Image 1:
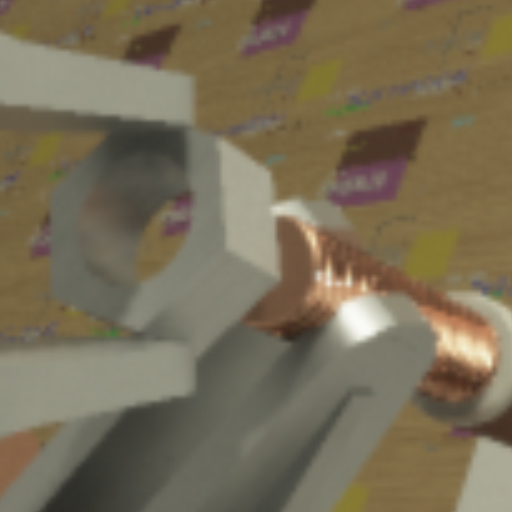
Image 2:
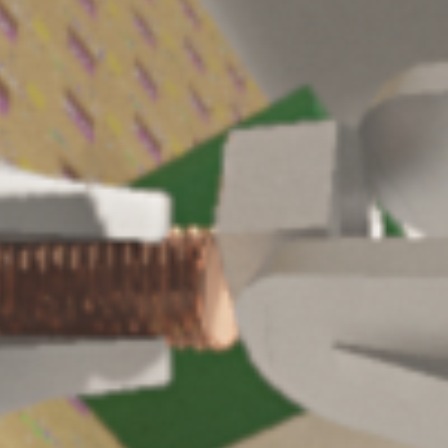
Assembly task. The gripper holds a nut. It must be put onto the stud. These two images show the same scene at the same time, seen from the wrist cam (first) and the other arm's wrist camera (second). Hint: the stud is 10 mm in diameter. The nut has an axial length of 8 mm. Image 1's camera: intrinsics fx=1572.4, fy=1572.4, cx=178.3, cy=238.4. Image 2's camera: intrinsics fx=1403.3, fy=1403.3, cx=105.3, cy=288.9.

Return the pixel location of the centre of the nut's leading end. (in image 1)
x=191, y=251

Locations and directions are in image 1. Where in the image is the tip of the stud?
x=265, y=268

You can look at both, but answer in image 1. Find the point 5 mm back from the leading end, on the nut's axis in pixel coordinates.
x=158, y=232

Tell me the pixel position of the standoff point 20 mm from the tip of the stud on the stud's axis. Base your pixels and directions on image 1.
x=125, y=203

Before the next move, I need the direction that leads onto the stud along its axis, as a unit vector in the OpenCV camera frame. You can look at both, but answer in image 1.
[0.54, 0.24, 0.80]

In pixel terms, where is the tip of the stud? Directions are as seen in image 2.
x=225, y=289

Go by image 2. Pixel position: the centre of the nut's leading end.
x=250, y=238

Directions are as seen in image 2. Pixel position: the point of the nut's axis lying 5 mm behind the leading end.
x=312, y=234

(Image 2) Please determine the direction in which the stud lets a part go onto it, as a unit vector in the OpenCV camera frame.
[-0.90, 0.00, 0.43]

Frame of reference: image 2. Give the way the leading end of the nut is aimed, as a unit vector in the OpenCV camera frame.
[-0.92, 0.05, 0.39]

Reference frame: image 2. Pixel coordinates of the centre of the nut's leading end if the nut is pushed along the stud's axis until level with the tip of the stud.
x=211, y=238

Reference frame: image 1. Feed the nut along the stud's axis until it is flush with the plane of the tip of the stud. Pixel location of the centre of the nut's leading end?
x=213, y=261

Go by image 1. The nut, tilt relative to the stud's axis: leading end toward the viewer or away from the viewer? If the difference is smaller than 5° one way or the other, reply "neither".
neither

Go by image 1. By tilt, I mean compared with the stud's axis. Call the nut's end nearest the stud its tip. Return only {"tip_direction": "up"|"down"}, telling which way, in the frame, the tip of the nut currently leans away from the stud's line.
{"tip_direction": "down"}

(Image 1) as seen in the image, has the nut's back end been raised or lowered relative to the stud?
it's been raised.

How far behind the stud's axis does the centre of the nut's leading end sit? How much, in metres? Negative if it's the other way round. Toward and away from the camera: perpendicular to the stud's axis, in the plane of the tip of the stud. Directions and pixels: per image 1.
+0.0050

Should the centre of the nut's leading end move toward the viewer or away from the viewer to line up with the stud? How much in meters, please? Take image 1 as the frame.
toward, 0.0050 m
